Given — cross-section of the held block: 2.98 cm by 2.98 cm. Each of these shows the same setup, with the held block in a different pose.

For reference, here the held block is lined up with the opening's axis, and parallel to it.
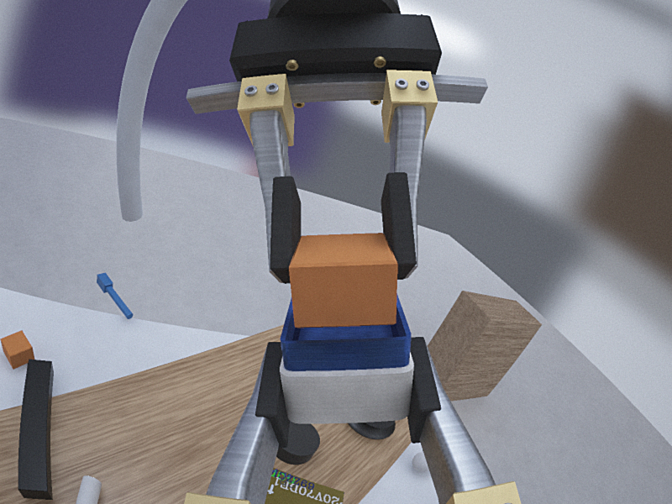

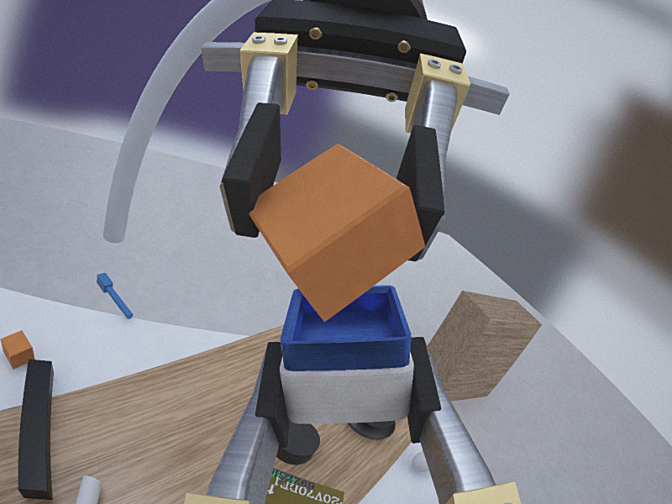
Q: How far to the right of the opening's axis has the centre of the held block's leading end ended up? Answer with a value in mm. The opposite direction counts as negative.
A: 0.9
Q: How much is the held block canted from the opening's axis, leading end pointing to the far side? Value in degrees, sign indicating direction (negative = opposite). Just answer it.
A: 29
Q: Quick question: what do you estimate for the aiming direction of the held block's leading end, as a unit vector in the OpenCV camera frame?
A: [0.34, 0.63, 0.70]

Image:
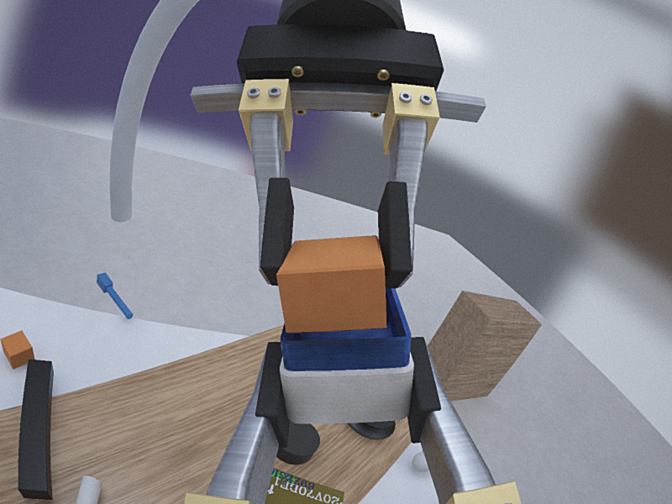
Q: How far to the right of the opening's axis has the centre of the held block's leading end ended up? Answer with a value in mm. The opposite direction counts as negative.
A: -2.2
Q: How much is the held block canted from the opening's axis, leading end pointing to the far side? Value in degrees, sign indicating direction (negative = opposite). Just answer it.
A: 0
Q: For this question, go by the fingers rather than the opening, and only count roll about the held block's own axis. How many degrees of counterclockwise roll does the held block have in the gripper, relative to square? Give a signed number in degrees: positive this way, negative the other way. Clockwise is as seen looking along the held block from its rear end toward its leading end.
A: -4
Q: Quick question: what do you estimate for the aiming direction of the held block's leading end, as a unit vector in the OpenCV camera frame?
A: [0.08, 0.94, 0.32]

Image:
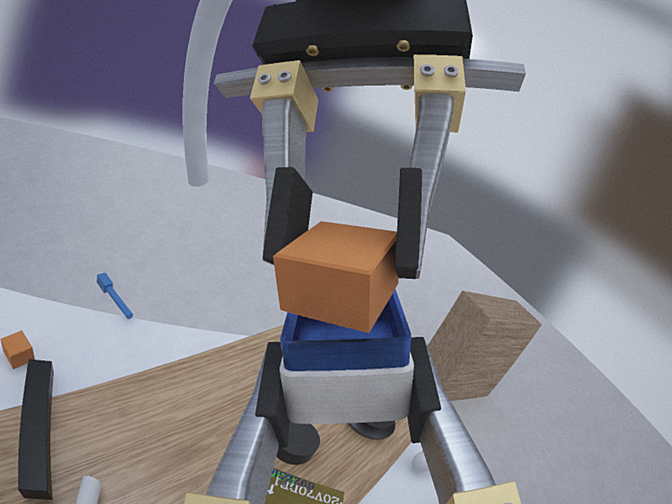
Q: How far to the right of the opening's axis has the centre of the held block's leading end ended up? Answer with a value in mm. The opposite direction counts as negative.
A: -0.6
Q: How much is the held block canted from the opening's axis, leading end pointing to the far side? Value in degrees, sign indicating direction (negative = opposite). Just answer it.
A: 7
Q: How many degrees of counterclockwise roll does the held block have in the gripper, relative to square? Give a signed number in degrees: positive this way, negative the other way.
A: -12
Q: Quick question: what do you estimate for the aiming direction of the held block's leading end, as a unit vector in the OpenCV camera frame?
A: [0.03, 0.90, 0.43]

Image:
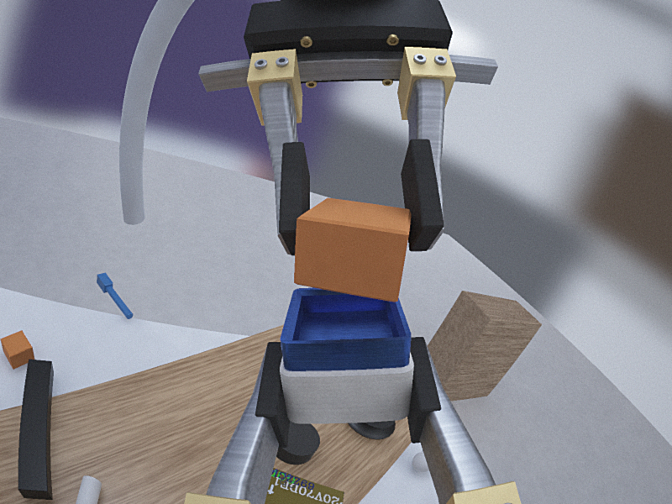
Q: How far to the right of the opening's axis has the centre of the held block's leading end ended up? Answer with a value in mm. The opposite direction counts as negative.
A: 3.4
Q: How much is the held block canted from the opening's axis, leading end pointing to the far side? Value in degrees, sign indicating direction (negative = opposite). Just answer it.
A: 1
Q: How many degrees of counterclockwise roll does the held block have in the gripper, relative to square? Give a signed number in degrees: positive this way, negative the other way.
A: -13
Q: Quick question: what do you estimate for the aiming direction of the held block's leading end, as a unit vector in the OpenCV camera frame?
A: [-0.09, 0.94, 0.34]

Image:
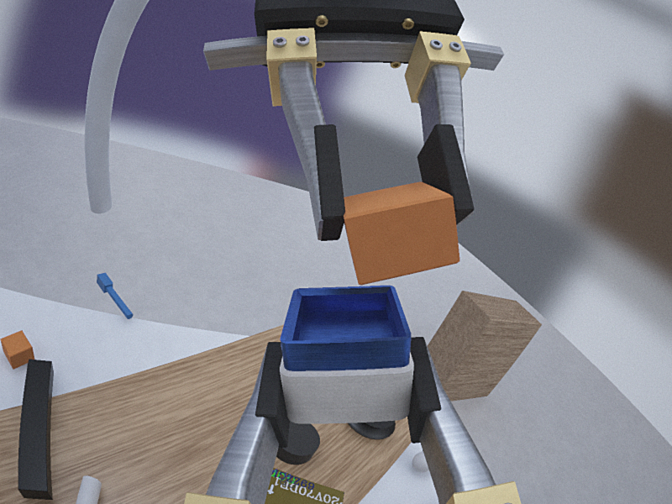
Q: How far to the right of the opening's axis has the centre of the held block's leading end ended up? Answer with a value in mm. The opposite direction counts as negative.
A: 18.0
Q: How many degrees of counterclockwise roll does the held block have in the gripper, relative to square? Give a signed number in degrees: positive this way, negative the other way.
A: -4
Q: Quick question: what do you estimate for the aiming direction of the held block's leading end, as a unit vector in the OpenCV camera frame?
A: [0.21, 0.93, 0.31]

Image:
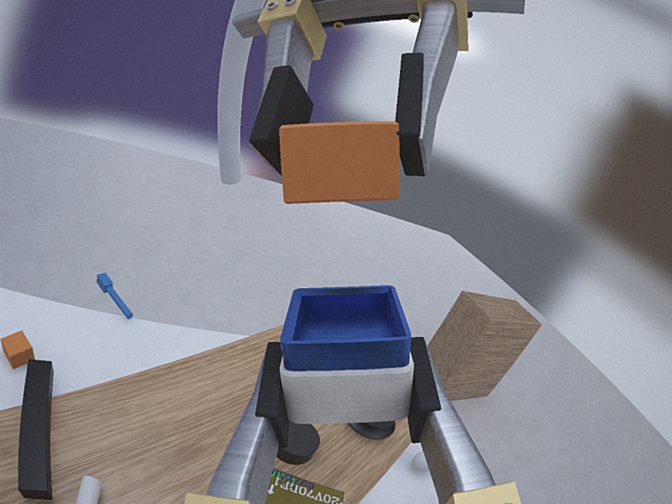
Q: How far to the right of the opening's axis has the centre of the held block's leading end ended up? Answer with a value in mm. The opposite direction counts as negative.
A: 0.2
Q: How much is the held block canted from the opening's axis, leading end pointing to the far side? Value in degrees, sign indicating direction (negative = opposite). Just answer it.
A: 0
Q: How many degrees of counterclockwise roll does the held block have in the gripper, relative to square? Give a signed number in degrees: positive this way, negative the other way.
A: 19
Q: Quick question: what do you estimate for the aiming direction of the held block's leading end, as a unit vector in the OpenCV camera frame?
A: [0.04, 0.95, 0.32]

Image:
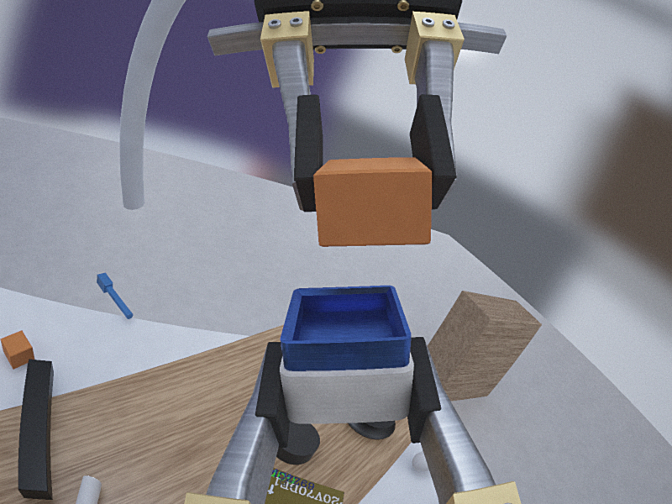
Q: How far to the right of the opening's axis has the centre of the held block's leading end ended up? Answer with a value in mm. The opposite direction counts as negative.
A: 9.9
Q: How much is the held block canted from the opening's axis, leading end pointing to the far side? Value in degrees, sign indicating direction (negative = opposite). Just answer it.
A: 2
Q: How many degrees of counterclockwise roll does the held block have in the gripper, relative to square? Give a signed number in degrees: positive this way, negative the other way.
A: -5
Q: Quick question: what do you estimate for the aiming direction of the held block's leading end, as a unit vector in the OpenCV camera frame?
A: [0.05, 0.93, 0.35]
